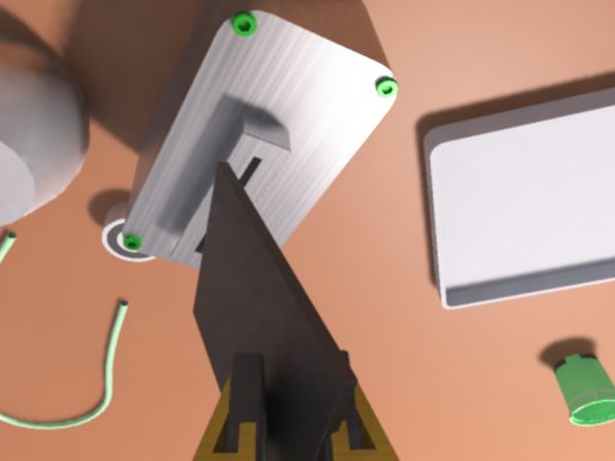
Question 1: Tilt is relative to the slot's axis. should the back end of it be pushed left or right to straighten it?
left
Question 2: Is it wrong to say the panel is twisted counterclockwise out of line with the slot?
No
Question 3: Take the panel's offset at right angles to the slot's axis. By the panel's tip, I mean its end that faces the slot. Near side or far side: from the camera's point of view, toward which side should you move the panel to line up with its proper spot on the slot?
Far side
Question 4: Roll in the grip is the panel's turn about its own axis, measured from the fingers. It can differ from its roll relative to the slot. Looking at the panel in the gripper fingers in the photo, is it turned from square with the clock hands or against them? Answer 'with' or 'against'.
with
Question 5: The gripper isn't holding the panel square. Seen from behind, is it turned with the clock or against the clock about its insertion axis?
It's turned with the clock.
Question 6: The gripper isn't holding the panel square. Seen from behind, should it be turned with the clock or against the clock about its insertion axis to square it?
It should be turned against the clock.
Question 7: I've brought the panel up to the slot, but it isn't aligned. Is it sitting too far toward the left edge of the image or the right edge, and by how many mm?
The left edge, 5 mm
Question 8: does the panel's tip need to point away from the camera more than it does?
no
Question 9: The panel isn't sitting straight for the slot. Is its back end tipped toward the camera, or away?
Toward
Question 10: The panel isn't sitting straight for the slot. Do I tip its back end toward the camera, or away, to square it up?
Away
